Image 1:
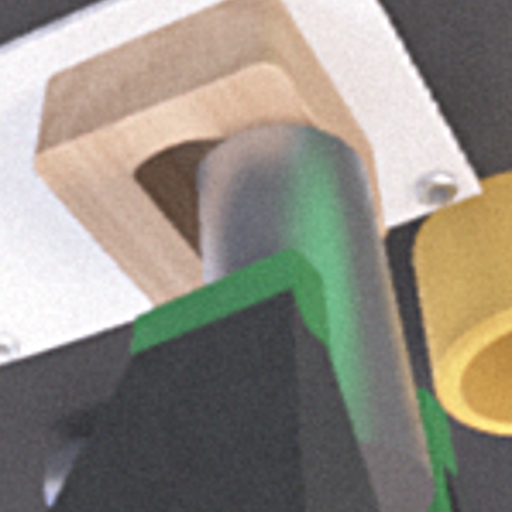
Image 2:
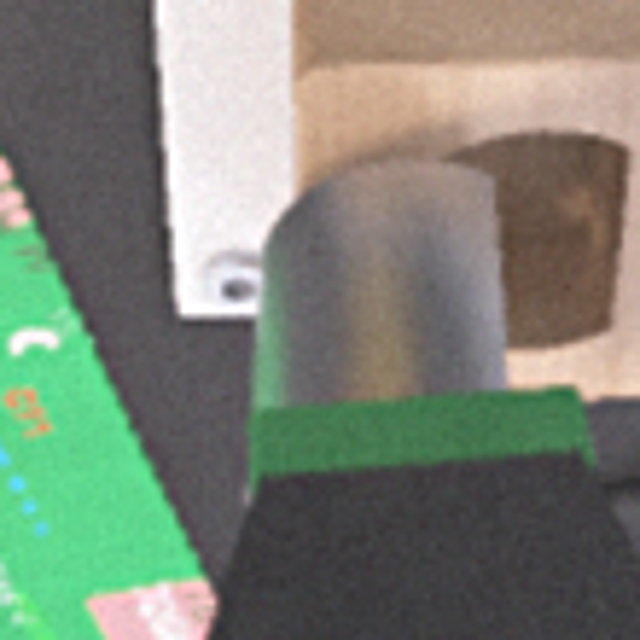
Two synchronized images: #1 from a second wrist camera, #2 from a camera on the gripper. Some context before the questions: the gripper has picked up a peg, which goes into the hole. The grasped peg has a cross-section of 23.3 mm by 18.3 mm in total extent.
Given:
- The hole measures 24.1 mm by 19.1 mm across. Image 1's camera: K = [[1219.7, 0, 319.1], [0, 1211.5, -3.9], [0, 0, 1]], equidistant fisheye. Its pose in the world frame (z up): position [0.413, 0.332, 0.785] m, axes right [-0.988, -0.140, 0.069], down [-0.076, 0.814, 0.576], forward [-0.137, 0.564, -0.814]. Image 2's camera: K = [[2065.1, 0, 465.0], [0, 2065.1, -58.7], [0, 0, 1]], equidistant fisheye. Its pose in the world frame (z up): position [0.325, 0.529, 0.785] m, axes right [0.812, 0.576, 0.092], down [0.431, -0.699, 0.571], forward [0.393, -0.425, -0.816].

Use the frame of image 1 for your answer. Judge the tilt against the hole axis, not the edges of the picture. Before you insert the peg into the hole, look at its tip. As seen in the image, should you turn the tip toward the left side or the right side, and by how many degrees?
The right side, 3 degrees
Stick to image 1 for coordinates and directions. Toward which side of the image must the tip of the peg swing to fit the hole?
Right
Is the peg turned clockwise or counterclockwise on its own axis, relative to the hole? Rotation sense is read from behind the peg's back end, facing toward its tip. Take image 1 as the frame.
counterclockwise
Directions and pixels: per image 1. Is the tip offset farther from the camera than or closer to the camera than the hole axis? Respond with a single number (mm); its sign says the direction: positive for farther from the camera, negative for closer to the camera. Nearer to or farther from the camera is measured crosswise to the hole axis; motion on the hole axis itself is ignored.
-4.3
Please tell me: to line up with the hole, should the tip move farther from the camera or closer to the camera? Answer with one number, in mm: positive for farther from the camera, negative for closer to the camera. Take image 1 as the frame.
4.3
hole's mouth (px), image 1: (213, 203)
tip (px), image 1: (280, 192)
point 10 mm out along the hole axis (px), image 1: (213, 258)
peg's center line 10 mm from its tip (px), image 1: (287, 246)
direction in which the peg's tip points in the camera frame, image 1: [-0.11, -0.56, 0.82]
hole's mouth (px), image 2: (533, 246)
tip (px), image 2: (410, 273)
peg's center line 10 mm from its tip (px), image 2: (413, 368)
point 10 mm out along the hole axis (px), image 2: (549, 337)
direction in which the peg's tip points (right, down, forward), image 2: [-0.04, -0.57, 0.82]
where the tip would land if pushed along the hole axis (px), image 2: (407, 251)
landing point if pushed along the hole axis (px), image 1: (279, 178)
